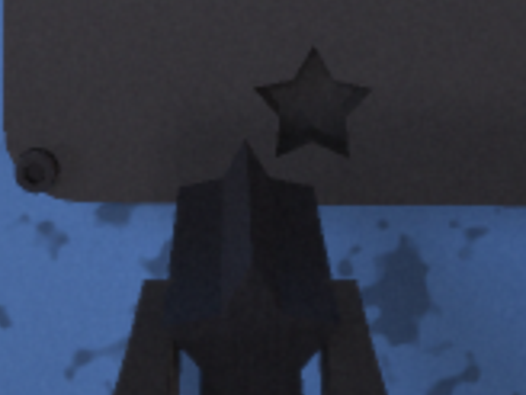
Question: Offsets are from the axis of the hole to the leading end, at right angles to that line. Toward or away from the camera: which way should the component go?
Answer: Toward the camera

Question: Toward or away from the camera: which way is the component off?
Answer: Away from the camera

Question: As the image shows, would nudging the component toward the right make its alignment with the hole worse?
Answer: No
